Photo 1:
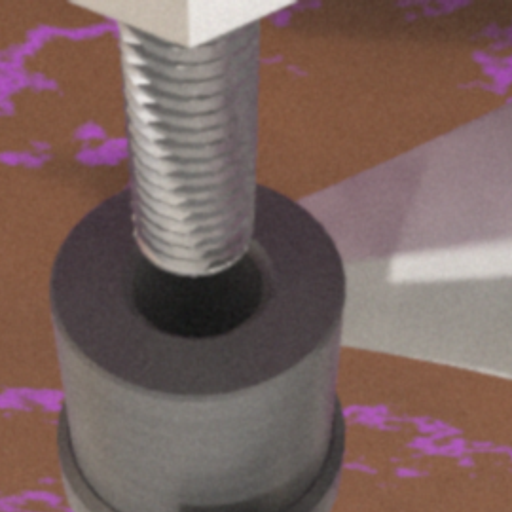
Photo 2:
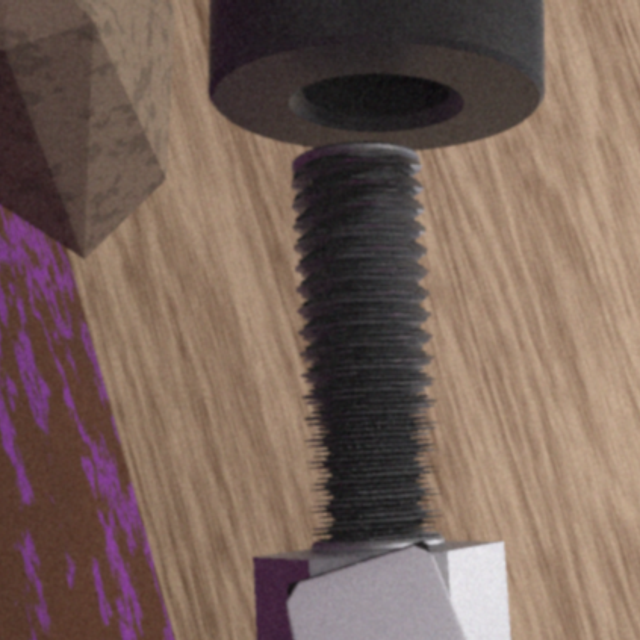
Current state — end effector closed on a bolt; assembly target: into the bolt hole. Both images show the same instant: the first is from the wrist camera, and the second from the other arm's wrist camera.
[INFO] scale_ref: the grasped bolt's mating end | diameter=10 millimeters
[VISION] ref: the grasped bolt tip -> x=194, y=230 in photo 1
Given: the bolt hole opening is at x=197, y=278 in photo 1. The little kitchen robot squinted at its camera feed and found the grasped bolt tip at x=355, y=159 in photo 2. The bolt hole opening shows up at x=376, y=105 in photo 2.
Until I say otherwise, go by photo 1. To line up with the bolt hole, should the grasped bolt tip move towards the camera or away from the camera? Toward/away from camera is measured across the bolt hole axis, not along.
Towards
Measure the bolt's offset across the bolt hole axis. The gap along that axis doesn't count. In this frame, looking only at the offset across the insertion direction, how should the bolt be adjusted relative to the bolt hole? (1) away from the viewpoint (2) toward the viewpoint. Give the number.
2
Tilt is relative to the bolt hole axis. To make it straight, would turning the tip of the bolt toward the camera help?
Yes
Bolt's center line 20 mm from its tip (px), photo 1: x=189, y=48
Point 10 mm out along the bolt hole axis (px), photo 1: x=195, y=194
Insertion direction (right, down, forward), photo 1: [0.01, 0.55, 0.83]
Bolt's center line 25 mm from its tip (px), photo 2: x=375, y=497
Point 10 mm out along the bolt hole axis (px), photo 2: x=376, y=236
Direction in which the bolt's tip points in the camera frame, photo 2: [-0.06, -0.99, 0.11]
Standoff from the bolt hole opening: 4.1 mm
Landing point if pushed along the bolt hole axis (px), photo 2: x=355, y=105
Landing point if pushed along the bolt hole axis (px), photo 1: x=195, y=264
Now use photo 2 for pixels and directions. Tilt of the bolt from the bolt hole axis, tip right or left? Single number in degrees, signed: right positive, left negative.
-3.4
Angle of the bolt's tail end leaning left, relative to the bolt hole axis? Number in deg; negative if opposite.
-3.4
